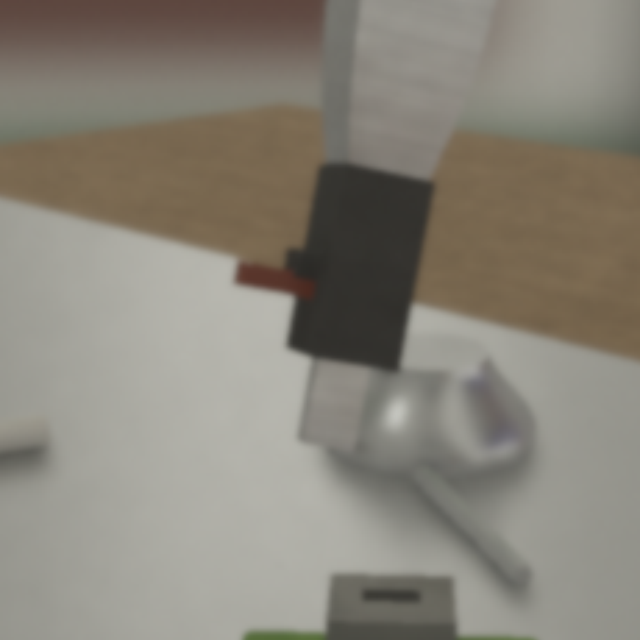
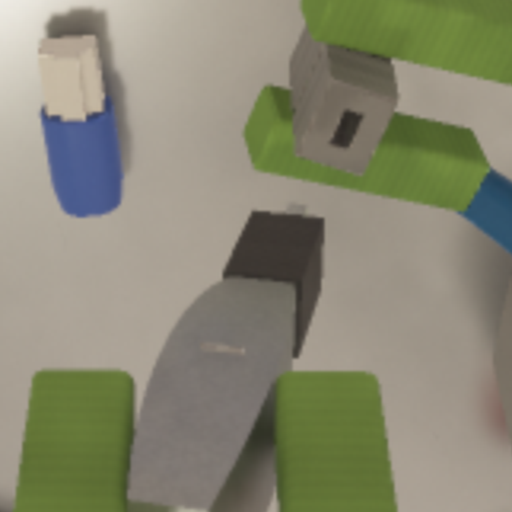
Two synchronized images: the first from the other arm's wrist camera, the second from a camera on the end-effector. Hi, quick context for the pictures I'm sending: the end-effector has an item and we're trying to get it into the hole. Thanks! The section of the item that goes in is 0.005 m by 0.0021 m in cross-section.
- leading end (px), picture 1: (324, 445)
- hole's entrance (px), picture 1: (391, 594)
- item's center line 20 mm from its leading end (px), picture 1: (365, 229)
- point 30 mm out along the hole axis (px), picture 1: (398, 276)
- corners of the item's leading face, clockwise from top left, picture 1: (295, 440), (346, 447), (353, 451), (302, 443)
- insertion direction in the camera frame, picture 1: [-0.01, 0.94, 0.33]
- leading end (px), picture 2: (297, 223)
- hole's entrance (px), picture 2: (346, 130)
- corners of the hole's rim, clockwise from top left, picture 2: (345, 109), (364, 115), (347, 150), (329, 144)
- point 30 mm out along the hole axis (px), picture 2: (365, 287)
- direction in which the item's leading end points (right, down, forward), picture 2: [0.24, -0.25, 0.94]
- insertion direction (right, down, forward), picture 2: [0.04, -0.49, 0.87]
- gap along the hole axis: 13 mm
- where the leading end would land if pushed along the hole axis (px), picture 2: (293, 161)
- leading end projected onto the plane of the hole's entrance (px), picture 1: (324, 571)
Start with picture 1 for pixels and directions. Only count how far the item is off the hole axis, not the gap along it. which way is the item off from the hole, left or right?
left
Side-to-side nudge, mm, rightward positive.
6 mm
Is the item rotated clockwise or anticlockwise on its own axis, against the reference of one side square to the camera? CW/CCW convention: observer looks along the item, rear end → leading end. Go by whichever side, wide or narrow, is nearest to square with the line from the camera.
anticlockwise
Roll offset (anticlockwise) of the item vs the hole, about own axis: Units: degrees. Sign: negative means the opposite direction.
20
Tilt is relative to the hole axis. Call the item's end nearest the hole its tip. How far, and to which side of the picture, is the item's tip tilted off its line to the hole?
10° to the left
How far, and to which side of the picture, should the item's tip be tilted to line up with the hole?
10° to the right
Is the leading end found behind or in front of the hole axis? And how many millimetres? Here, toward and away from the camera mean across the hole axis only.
behind, 5 mm
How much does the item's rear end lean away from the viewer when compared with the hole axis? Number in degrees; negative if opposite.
15
